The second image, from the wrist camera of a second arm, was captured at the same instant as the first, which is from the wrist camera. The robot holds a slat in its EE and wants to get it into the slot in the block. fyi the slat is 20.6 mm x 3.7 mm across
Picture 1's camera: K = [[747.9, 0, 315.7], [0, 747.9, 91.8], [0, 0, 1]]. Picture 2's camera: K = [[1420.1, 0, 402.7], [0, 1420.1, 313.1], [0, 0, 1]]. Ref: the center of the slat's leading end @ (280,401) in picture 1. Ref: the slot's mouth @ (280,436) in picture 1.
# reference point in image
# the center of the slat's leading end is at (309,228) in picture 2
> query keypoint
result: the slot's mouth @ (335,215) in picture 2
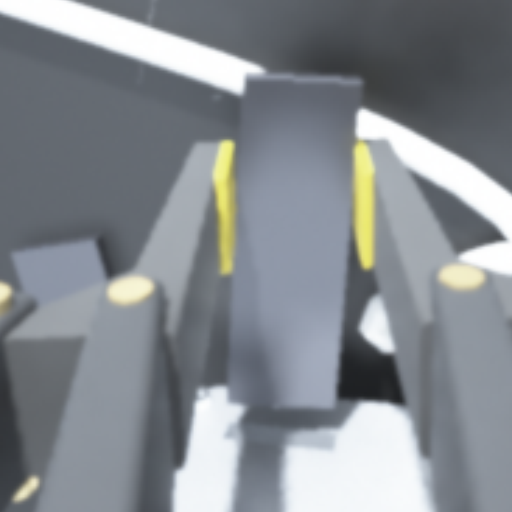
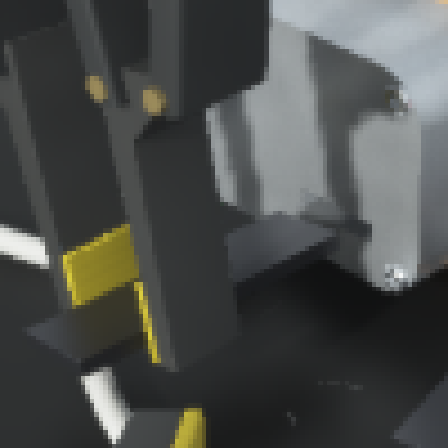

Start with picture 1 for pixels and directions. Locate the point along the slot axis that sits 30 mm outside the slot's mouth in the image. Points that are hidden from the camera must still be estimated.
(281,298)
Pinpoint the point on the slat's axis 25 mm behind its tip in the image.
(288,283)
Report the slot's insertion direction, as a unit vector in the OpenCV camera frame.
[-0.02, 0.97, 0.25]
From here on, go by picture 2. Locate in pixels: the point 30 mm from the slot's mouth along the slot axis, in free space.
(232,268)
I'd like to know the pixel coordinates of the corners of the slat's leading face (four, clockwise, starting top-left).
(279,210), (338,232), (341,248), (281,225)
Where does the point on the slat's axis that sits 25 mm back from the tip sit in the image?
(217,273)
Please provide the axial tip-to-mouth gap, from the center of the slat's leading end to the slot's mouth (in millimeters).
8.0
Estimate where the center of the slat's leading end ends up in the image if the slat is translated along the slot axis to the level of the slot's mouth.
(335,215)
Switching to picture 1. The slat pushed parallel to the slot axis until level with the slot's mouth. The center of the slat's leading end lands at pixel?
(280,436)
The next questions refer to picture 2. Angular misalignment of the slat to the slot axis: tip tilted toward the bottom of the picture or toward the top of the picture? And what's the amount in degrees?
1 degree down
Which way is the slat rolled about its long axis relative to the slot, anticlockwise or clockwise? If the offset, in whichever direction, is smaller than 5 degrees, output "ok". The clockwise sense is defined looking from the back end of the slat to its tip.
anticlockwise
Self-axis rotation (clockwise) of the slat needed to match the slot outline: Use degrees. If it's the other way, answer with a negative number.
10
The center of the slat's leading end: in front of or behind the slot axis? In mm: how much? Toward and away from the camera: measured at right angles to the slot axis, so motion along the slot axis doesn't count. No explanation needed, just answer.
0.0 mm
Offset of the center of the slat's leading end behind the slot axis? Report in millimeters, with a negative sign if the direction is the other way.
0.0
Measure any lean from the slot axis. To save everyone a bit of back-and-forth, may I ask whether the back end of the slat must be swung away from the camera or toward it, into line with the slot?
Toward
